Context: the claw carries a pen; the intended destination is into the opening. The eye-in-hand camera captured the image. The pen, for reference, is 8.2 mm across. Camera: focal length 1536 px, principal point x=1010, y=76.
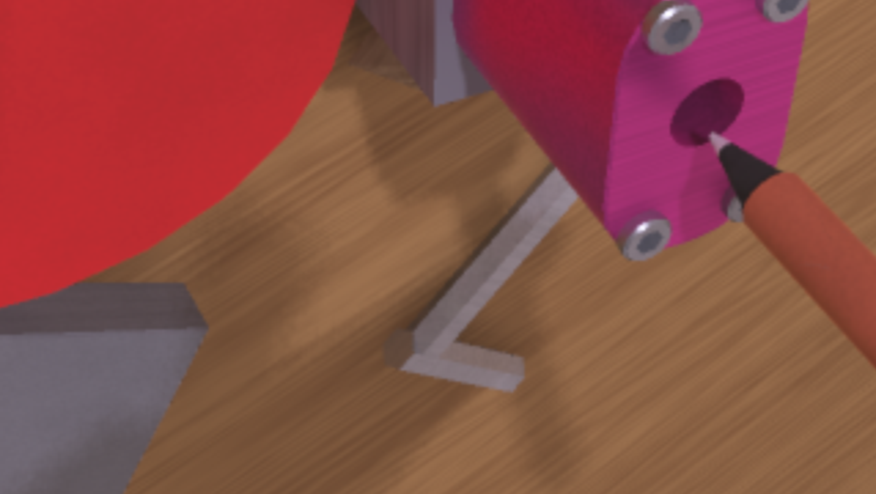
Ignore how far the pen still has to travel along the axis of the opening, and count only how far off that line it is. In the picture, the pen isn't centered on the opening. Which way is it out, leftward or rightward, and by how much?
Leftward, 1.4 mm

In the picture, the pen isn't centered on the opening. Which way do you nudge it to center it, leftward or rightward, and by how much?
Rightward, 1.4 mm

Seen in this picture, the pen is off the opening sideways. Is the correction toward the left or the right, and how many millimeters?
Toward the right, 1.4 mm
